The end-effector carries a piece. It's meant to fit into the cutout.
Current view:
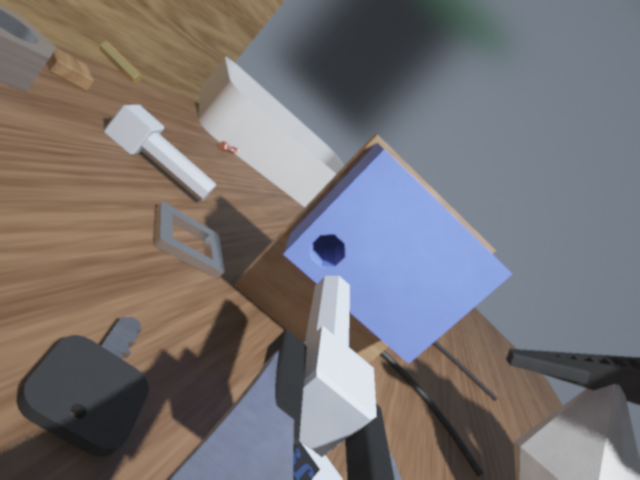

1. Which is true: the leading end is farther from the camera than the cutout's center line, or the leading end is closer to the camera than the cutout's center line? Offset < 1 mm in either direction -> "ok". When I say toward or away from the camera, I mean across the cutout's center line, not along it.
Farther
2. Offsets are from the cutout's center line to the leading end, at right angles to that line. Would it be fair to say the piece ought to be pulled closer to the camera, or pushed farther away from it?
pulled
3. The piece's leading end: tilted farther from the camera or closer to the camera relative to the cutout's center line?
Closer
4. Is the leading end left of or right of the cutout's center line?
Right
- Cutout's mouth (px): [327, 250]
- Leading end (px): [332, 290]
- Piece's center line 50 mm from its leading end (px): [323, 381]
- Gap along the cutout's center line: 19 mm
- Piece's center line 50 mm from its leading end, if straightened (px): [330, 370]
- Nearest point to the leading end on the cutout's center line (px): [326, 268]
